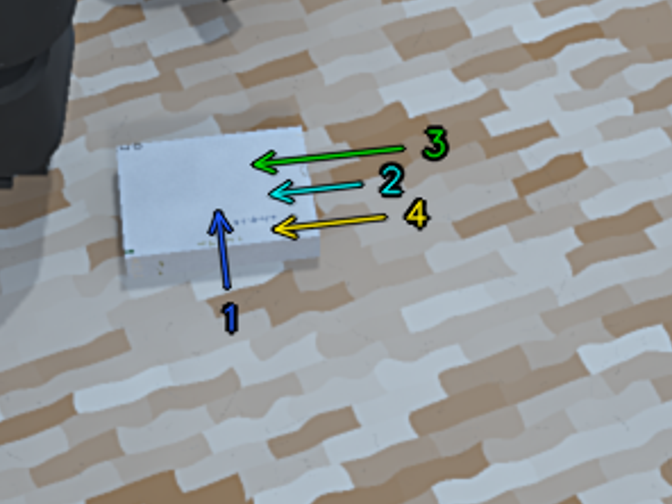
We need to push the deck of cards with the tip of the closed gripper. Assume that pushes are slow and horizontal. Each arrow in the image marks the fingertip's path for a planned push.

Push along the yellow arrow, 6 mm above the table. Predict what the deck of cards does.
It slides, and turns clockwise by about 15° (seen from above).

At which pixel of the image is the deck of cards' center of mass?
(216, 200)

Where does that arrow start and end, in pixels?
From (384, 217) to (276, 229)
